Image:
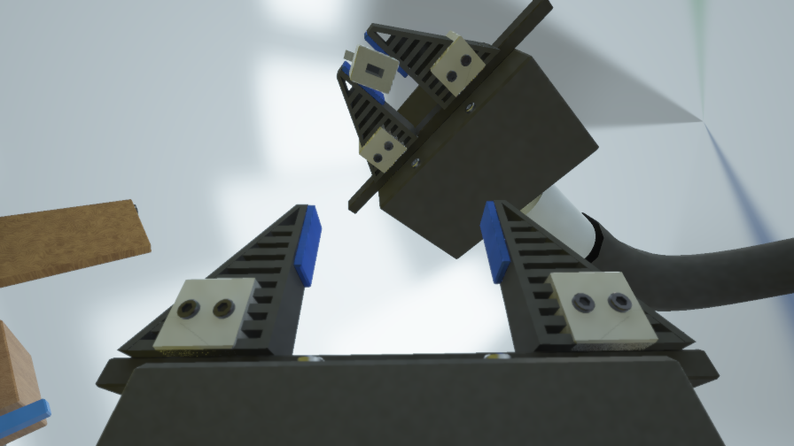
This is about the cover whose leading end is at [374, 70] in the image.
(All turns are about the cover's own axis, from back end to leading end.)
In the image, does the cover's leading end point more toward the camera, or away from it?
Toward
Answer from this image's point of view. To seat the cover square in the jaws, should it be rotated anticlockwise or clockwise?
Clockwise
